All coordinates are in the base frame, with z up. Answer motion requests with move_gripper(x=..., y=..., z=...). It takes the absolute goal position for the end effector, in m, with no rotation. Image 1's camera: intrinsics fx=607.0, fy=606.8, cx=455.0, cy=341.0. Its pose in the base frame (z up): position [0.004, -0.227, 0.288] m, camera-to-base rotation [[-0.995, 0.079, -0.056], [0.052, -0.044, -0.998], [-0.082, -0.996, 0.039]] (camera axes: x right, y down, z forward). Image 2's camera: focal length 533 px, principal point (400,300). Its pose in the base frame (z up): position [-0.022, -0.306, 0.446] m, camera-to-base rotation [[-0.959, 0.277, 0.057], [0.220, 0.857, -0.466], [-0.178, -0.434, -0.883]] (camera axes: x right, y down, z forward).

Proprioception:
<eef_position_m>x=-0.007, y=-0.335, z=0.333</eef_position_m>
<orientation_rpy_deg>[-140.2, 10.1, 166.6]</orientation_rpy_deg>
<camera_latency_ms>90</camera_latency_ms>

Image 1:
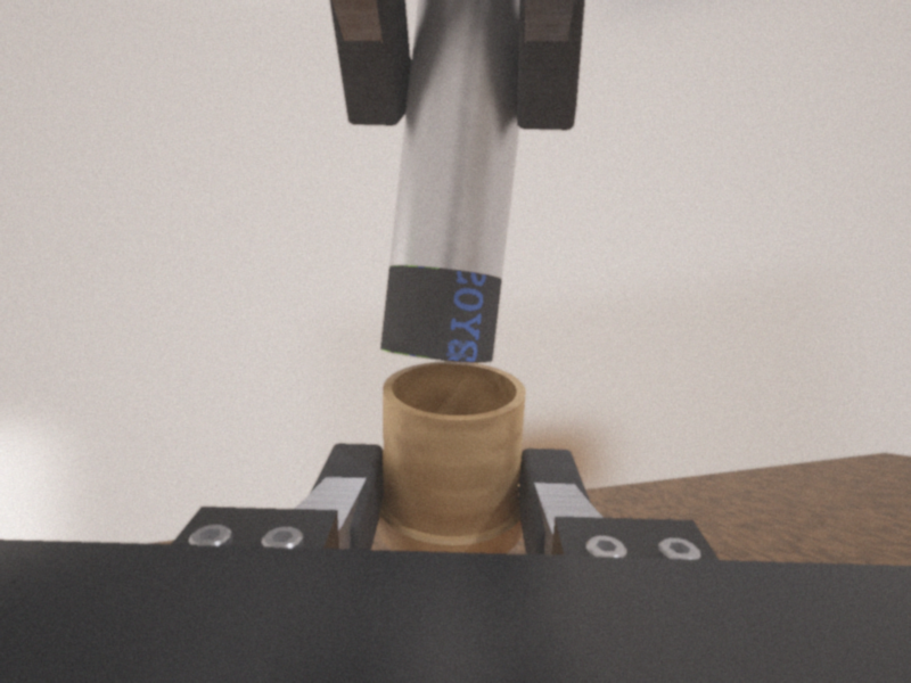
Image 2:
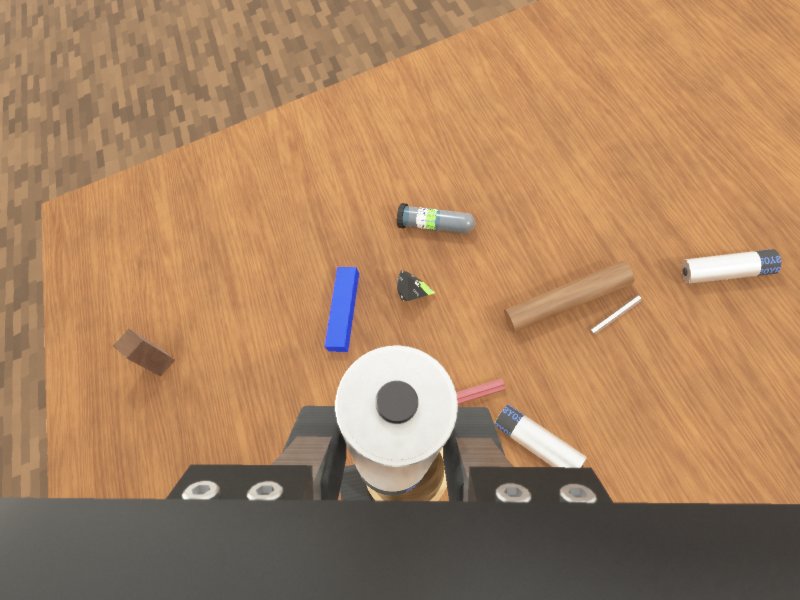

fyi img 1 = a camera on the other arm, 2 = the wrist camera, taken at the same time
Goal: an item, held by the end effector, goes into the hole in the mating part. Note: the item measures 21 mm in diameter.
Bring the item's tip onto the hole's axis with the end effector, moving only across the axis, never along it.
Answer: move_gripper(x=-0.010, y=-0.330, z=0.331)
